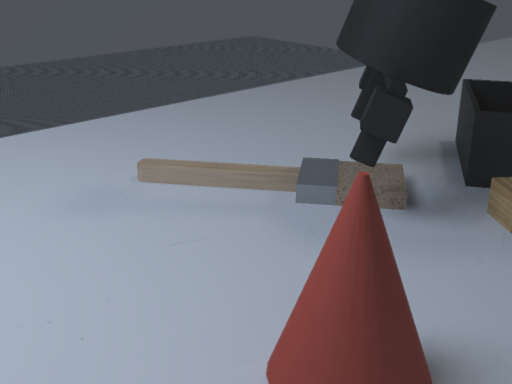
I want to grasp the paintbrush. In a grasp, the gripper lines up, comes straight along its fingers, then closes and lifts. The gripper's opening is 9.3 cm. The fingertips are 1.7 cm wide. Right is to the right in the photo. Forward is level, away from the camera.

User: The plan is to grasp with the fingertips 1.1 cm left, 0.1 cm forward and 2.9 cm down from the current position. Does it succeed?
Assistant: Yes.
